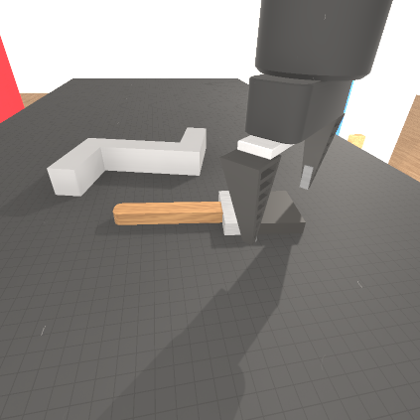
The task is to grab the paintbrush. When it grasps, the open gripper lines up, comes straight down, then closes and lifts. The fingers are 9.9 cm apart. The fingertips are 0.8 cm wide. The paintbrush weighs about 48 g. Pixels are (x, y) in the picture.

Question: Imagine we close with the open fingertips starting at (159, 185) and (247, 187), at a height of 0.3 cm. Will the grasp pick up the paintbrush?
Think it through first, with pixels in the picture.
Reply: Way in: clear.
Between the pads: nothing. They close 1.9 cm to the side of it.
Answer: No.
